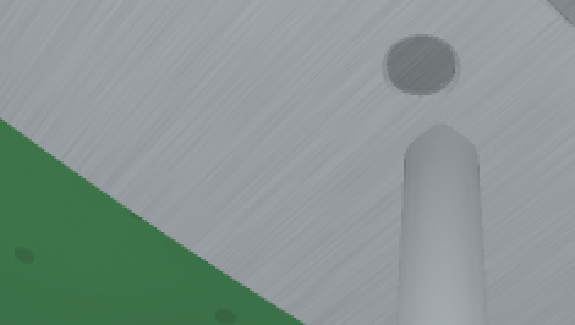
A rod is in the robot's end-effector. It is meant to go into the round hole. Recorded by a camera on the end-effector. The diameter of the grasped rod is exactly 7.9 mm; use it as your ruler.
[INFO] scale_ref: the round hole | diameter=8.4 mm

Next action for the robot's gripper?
Tilt the rod's rear end 2.3 degrees closer to the camera, pivoting on its tip. Move the rod 2 mm left and 2 mm closer to the camera. Then slide it straight in.
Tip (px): [441, 133]
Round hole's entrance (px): [421, 69]
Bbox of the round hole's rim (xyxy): [386, 39, 455, 98]
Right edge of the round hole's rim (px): [455, 67]
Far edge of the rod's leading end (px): [441, 143]
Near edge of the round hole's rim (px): [419, 38]
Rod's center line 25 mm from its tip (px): [442, 302]
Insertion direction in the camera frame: [-0.03, -0.55, 0.84]
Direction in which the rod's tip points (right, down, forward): [0.00, -0.58, 0.81]
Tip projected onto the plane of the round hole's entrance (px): [438, 80]
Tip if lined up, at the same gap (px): [422, 122]
